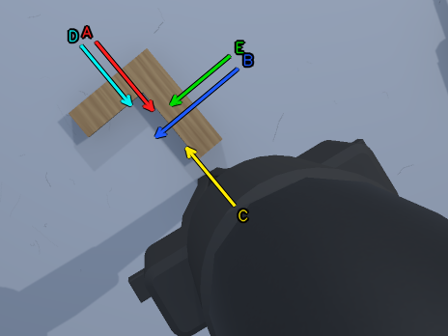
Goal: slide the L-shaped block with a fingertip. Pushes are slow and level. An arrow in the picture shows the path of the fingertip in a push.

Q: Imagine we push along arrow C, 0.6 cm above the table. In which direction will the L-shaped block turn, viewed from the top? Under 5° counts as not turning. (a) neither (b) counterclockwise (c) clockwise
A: a

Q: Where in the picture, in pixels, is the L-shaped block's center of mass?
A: (147, 103)

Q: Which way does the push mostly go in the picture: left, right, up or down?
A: up
